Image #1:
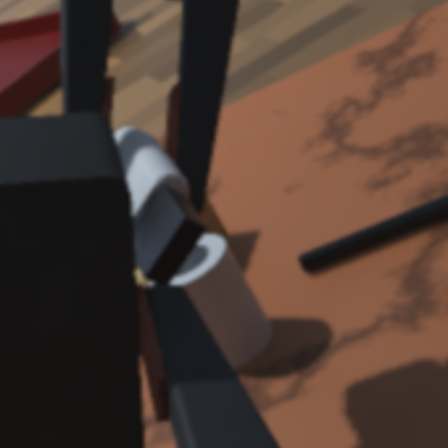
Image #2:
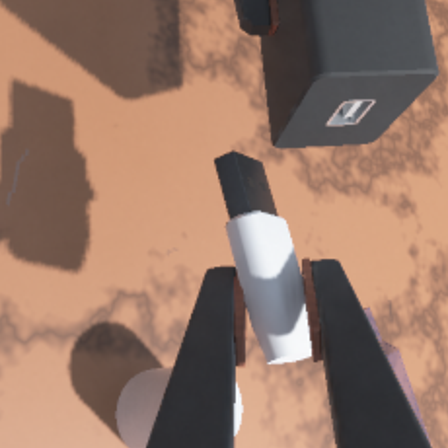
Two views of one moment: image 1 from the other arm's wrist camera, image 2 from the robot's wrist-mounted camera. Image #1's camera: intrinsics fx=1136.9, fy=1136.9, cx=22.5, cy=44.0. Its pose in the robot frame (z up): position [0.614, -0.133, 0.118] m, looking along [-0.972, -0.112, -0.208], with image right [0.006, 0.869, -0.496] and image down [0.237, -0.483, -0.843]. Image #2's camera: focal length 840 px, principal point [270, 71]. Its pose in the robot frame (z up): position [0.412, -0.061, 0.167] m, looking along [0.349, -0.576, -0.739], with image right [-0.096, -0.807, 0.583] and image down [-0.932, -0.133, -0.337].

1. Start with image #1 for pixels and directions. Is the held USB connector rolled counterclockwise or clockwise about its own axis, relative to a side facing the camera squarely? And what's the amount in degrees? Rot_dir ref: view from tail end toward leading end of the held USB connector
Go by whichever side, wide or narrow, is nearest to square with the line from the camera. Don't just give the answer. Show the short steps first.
Across its leading end, its midline runs from [155, 284] to [197, 222]
Square to the camera, that would run from [143, 274] to [209, 233]
So it's rolled about 28° clockwise
Answer: Clockwise, 28°

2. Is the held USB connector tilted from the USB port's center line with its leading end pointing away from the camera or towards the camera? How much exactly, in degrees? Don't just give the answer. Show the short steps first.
Leading end at [176, 254]
30 mm back along its center line: [125, 171]
If it were straight, that would be at [152, 182]
The difference has a component of 16.6 px towards the camera
At about 5.21 px/mm, that's 16.6 / 5.21 = 3.2 mm
Its tail end leans asin(3.2 / 30) = 6° that way, so its leading end points away from the camera
Answer: Away, 6°

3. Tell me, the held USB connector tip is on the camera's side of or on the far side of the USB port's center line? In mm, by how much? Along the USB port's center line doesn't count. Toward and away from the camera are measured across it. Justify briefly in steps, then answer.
Image #1: leading end at [176, 254], USB port at [41, 239]
Image #2: leading end at [238, 160], USB port at [349, 113]
Let g be the gap along the axis, d the offset away from image #1's camera, and s the offset to the right in image #1
s ≈ 19.4 mm
In image #1 it looks -3.8 mm out along the axis: 0.41 g - 0.9 d + 0.13 s = -3.8
In image #2 it looks 5.6 mm out along the axis: 0.95 g + 0.28 d - 0.13 s = 5.6
Solving: g = 5.7 mm, d = 9.6 mm
Answer: Far side, 9.6 mm

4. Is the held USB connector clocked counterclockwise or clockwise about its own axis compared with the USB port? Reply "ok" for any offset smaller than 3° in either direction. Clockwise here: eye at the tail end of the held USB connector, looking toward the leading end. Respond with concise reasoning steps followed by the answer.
Across its leading end, its midline runs from [155, 284] to [197, 222]
Matched to the USB port, that would run from [177, 287] to [175, 219]
So it's rolled about 36° counterclockwise
Answer: Counterclockwise

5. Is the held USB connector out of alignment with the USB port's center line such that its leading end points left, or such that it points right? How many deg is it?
Right, 8°

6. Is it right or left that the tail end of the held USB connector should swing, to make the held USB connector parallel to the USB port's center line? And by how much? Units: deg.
Right, 8°

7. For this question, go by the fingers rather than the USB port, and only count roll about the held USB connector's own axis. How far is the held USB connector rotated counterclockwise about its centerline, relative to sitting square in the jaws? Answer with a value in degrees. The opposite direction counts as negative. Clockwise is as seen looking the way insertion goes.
25
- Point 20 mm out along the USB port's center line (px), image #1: [37, 188]
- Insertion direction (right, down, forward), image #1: [0.02, 0.25, -0.97]
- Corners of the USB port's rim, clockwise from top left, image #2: [345, 102], [372, 100], [354, 123], [328, 124]
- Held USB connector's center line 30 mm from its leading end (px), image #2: [283, 321]
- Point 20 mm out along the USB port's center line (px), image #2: [365, 219]
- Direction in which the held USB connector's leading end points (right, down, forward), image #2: [-0.27, -0.87, 0.40]
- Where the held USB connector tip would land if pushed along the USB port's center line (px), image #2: [235, 129]
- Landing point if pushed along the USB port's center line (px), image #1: [182, 271]
